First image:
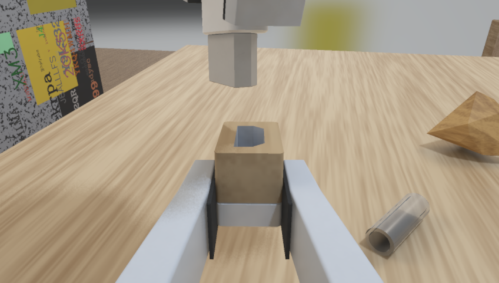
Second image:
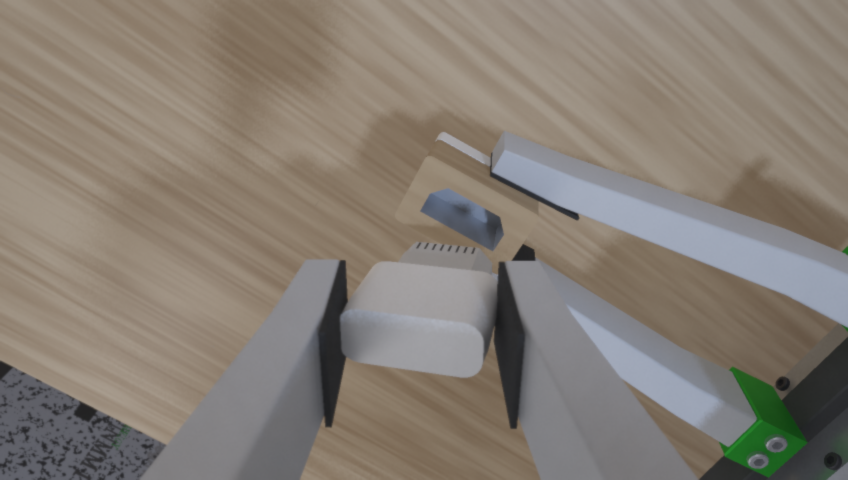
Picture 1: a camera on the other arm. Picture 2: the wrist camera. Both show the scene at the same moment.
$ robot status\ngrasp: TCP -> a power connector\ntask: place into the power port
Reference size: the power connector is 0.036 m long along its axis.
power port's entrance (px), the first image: (250, 135)
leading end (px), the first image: (233, 83)
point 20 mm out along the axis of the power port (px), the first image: (250, 74)
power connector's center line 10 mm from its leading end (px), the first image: (233, 50)
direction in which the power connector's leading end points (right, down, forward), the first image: [0.00, 0.96, 0.27]
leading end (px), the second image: (447, 261)
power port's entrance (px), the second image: (465, 217)
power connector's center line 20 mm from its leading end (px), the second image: (428, 301)
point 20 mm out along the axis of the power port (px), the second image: (455, 249)
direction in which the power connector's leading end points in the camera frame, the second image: [0.23, -0.38, 0.90]
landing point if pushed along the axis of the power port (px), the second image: (456, 232)
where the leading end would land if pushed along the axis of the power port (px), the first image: (234, 135)
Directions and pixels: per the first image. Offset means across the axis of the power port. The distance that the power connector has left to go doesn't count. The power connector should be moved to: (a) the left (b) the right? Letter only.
b
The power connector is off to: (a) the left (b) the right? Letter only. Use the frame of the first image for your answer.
a
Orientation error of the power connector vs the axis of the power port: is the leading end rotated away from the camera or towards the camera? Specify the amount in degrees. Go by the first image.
4° towards
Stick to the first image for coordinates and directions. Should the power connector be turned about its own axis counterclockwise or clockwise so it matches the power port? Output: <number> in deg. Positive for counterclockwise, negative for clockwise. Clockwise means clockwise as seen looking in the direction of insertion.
-27
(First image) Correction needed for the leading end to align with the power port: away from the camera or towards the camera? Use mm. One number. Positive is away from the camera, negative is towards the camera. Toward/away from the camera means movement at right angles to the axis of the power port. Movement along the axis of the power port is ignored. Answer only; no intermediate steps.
-0.2
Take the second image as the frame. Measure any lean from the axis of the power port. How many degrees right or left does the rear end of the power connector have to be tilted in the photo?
4° right.
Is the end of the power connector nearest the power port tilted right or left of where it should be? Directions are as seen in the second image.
right
